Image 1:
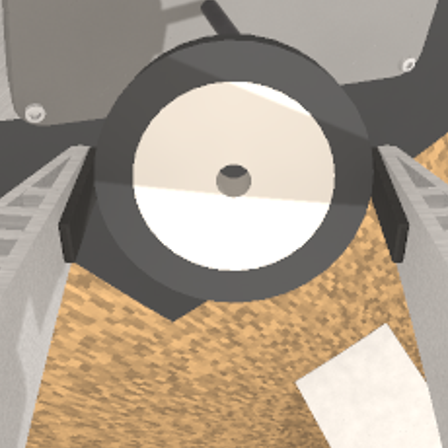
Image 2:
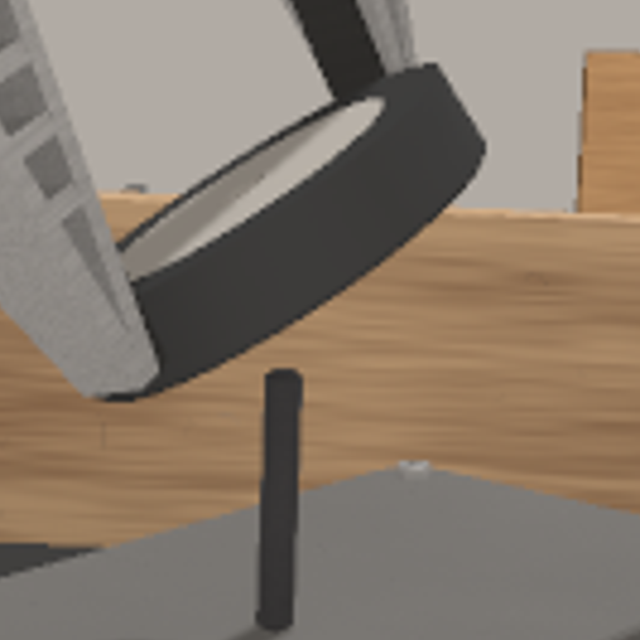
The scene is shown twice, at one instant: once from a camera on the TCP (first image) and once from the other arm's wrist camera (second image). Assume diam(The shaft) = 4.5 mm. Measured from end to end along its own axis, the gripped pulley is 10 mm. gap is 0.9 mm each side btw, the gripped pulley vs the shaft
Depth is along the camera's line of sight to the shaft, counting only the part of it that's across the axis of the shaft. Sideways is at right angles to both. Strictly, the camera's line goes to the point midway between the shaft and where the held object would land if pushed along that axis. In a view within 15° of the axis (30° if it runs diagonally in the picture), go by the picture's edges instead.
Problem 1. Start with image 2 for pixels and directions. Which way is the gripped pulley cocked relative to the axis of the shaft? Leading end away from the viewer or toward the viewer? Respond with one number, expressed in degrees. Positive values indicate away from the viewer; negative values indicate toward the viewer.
+4
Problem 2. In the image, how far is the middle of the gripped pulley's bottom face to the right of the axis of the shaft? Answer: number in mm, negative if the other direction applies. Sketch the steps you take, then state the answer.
Leading end at [291, 270], shaft at [284, 370]
Gap along the axis ≈ 14.2 mm
Pushed straight on, it lands at [287, 396]
Its miss has a component of 4.0 px to the right
Scale that way ≈ 8.77 px/mm
Offset = 4.0 / 8.77 = 0.5 mm
=> +0.5
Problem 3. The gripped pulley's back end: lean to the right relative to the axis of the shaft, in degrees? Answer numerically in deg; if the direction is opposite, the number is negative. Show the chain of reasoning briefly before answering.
Leading end at [291, 270]
10 mm back along its center line: [242, 194]
If it were straight, that would be at [295, 179]
The difference has a component of 51.8 px to the left
At about 9.16 px/mm, that's 51.8 / 9.16 = 5.7 mm
Its back end leans asin(5.7 / 10) = 35° that way, so its leading end points to the right
=> -35
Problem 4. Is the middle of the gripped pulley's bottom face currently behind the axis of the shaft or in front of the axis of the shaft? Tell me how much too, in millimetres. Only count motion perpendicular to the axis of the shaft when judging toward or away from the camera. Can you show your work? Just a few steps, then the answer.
Image 2: leading end at [291, 270], shaft at [284, 370]
Image 1: leading end at [233, 163], shaft at [260, 77]
Let g be the gap along the axis, d the offset away from image 2's camera, and s the offset to the right in image 2
s ≈ 0.5 mm
In image 2 it looks 11.0 mm out along the axis: 0.98 g + 0.21 d = 11.0
In image 1 it looks -14.0 mm across the axis (right is positive): 1.0 d + 0.04 s = -14.0
Solving: g = 14.2 mm, d = -14.0 mm
=> in front, 14.0 mm
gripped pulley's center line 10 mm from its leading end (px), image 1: [233, 180]
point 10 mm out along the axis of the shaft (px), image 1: [280, 105]
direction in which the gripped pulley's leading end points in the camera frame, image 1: [0.00, -0.15, 0.99]
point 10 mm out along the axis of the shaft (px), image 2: [287, 285]
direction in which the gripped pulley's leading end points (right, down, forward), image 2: [0.53, 0.83, 0.20]
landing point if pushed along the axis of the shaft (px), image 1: [208, 118]
